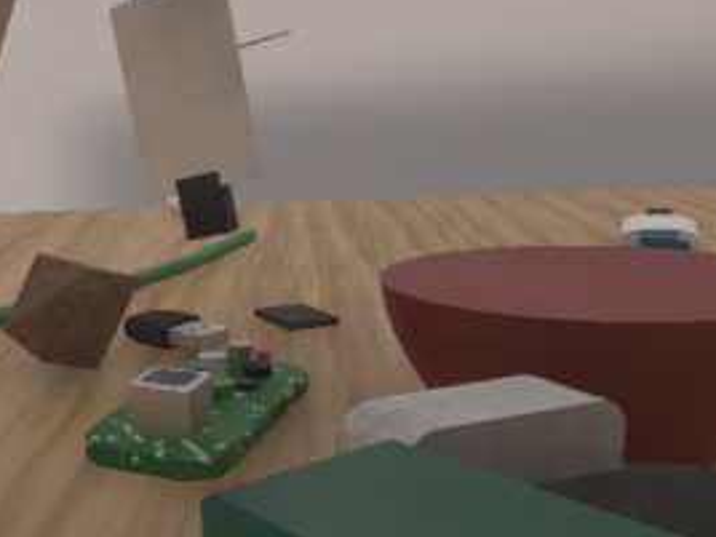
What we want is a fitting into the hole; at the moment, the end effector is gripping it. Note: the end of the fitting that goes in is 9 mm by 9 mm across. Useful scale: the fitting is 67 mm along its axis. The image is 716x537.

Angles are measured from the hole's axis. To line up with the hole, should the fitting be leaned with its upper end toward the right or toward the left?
Its upper end should be leaned toward the right.
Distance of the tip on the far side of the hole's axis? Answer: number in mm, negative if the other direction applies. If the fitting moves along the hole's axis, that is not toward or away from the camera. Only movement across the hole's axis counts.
6.4
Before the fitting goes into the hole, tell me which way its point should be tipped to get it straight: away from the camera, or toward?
Away
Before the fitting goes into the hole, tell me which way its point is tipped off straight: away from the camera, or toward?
Toward
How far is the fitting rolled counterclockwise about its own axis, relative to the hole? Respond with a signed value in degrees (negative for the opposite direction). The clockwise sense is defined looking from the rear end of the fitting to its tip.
5
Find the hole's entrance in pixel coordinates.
[170, 377]
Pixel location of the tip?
[213, 235]
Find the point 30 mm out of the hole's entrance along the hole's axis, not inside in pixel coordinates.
[165, 231]
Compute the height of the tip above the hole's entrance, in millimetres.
27.8 mm
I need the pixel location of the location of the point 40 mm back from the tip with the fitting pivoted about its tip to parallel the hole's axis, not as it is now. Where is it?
[209, 29]
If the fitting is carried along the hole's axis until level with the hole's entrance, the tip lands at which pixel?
[216, 368]
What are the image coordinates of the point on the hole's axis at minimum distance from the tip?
[166, 242]
